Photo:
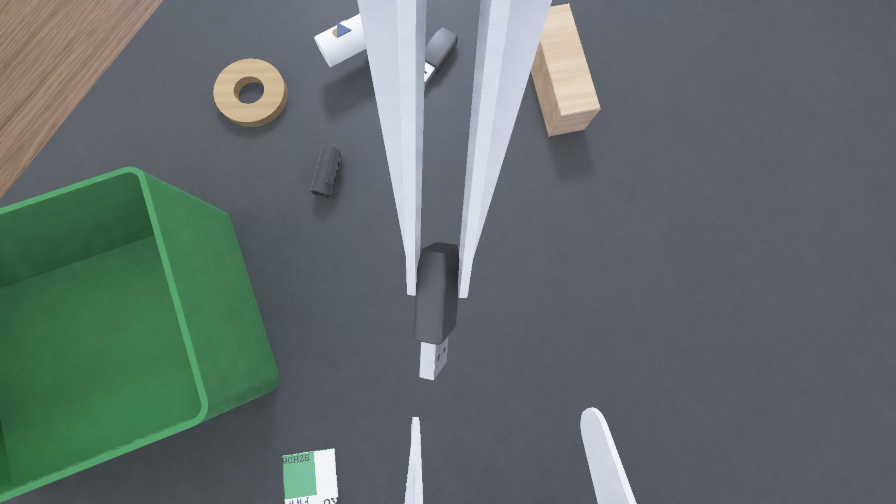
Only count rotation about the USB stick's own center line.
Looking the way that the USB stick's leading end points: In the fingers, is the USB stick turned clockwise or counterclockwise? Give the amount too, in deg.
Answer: Clockwise, 19°
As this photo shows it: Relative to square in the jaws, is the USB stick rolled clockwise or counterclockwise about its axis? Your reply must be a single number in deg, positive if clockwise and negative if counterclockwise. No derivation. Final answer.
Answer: 19
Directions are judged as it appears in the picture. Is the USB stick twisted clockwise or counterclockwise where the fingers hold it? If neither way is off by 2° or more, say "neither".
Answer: Clockwise
